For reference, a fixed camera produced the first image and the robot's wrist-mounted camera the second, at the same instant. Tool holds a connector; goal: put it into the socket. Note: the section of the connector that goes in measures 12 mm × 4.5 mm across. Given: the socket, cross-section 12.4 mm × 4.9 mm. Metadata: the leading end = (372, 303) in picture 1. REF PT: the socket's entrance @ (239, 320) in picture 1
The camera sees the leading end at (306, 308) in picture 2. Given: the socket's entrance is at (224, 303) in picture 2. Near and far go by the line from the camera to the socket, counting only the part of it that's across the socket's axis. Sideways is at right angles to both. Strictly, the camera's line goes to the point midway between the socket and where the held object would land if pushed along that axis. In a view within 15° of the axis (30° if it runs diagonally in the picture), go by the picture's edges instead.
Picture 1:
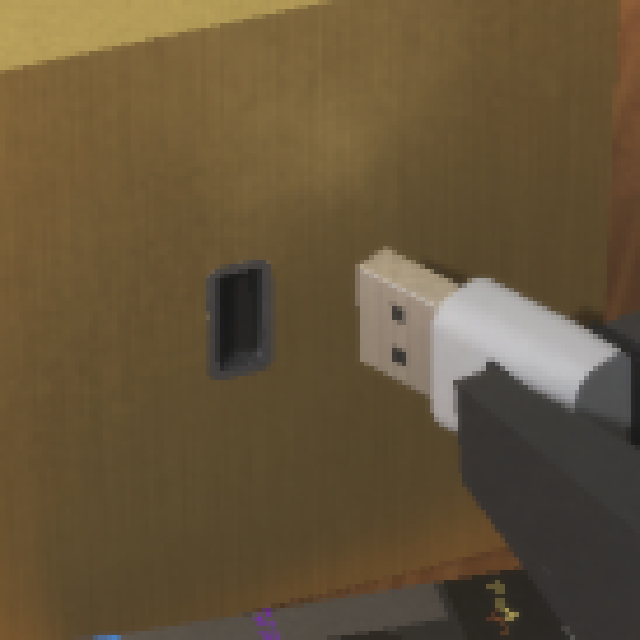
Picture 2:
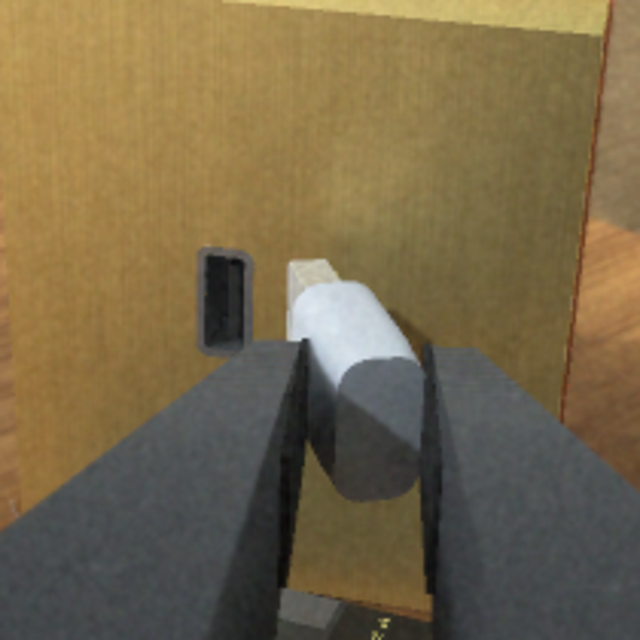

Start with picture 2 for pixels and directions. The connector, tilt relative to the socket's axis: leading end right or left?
left
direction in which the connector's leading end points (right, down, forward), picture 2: [-0.26, -0.38, 0.89]
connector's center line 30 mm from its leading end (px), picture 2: (377, 426)
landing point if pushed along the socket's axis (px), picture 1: (346, 263)
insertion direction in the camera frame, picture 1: [-0.38, -0.64, 0.66]
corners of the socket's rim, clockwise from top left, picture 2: (205, 254), (244, 258), (243, 352), (204, 347)
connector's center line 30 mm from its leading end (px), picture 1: (595, 420)
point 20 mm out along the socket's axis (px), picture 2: (173, 376)
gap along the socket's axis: 7.3 mm

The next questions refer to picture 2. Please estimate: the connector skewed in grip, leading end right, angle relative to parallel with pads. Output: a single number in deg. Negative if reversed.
-16

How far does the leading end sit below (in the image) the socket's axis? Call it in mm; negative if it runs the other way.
-3.6

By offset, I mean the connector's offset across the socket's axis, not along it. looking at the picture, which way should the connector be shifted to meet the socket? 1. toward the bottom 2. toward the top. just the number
1
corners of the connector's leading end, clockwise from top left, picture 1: (355, 265), (385, 246), (387, 341), (358, 360)
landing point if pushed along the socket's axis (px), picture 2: (319, 283)
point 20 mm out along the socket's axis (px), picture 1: (308, 434)
